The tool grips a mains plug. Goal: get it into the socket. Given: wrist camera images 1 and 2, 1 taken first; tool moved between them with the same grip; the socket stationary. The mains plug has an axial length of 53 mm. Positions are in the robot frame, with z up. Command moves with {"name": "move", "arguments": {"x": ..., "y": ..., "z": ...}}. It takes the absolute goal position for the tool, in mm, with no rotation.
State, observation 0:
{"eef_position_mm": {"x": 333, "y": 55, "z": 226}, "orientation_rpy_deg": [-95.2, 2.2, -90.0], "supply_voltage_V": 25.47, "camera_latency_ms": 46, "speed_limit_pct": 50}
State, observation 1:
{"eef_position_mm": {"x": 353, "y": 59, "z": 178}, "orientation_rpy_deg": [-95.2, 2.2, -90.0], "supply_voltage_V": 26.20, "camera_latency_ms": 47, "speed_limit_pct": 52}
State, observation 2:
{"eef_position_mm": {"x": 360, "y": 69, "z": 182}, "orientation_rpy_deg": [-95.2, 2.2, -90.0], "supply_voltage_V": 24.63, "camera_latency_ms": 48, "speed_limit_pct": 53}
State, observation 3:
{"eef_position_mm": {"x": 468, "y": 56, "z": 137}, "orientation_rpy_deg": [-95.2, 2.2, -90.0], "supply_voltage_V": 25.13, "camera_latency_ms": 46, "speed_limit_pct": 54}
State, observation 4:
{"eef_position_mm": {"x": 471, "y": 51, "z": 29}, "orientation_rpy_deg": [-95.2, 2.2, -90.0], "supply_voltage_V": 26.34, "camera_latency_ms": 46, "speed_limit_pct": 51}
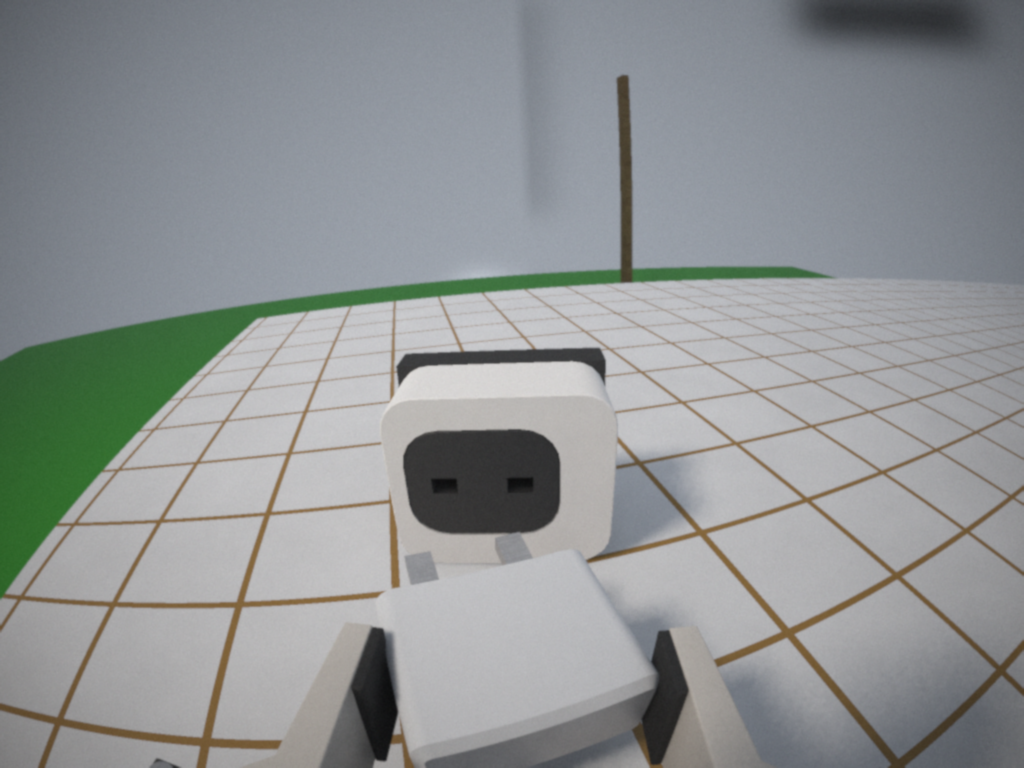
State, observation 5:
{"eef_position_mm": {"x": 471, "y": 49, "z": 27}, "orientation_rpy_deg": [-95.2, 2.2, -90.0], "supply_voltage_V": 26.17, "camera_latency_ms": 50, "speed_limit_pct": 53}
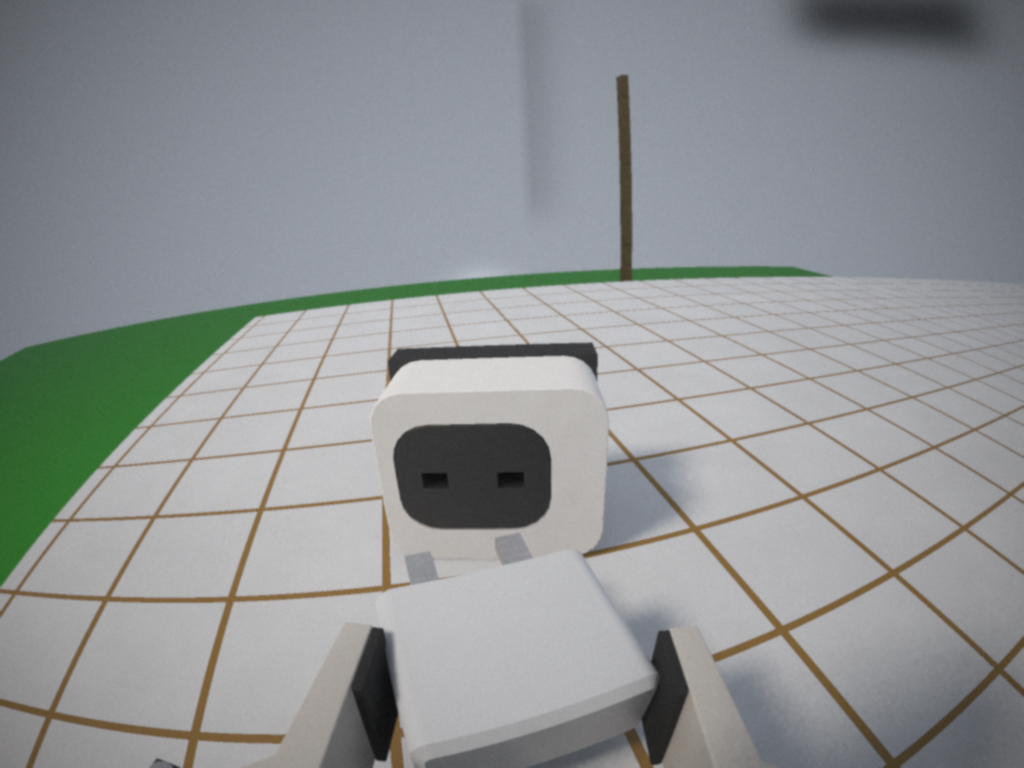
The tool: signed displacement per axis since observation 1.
{"x": 118, "y": -10, "z": -151}
